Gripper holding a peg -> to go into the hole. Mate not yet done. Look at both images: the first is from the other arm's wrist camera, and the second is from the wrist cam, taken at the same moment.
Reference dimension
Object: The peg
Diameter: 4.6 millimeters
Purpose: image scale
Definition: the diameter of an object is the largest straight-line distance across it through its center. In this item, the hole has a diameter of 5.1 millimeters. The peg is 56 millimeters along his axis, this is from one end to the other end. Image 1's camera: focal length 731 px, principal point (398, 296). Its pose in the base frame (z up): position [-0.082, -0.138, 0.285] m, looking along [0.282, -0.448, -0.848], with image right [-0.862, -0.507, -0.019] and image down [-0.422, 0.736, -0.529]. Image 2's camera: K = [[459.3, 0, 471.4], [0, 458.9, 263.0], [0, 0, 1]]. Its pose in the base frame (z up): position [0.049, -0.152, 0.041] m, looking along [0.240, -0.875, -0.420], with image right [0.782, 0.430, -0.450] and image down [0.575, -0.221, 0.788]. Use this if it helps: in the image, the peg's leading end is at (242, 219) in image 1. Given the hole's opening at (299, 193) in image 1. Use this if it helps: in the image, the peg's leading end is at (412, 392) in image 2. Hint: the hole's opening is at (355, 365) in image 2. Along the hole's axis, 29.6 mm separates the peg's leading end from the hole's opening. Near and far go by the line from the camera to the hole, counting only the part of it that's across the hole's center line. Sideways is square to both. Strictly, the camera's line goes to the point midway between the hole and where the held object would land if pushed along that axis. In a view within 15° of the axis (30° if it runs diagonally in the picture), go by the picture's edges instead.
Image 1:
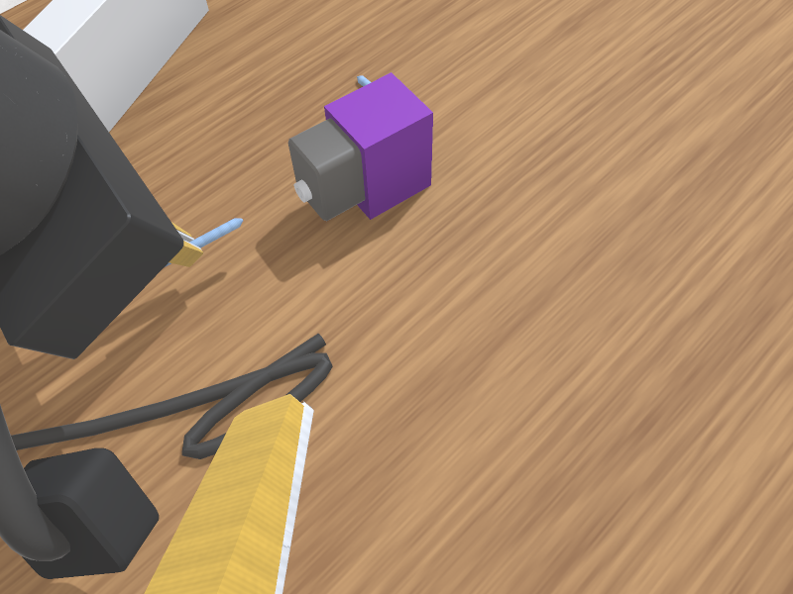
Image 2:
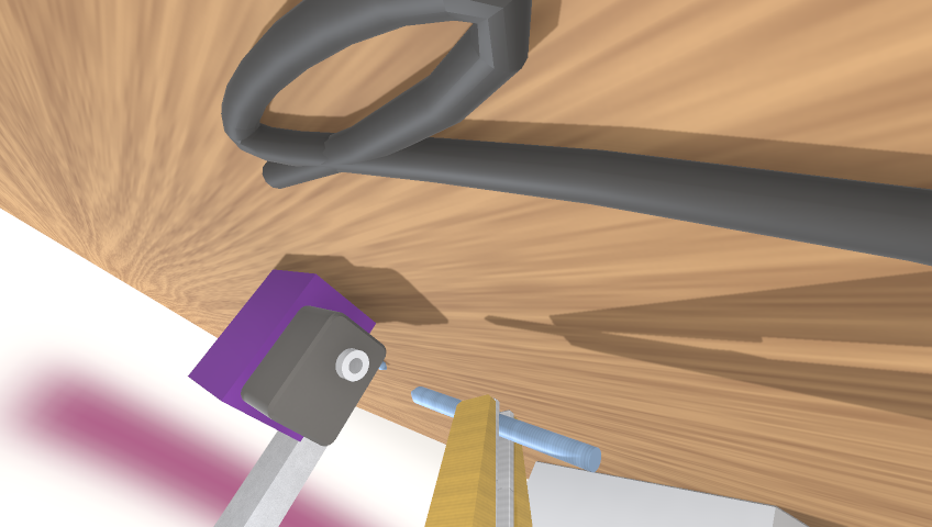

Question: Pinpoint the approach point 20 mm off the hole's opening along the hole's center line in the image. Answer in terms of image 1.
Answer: (262, 212)
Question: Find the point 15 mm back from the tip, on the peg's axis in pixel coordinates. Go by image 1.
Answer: (213, 235)
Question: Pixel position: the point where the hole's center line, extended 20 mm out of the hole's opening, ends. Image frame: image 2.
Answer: (392, 378)
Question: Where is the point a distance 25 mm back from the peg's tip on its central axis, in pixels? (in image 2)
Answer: (478, 416)
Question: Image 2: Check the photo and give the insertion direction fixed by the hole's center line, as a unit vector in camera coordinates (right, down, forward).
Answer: [-0.71, -0.03, 0.70]
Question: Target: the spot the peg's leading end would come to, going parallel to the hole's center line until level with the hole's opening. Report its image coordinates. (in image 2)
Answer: (354, 371)
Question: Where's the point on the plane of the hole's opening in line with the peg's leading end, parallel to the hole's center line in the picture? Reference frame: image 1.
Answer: (298, 189)
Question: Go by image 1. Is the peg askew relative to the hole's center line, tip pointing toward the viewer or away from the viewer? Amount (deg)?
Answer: 0°
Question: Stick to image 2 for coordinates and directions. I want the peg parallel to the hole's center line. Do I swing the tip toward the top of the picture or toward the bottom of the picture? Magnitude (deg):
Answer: 0°
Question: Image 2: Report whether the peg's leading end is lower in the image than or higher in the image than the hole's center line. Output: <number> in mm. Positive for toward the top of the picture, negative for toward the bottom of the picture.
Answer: -1.6
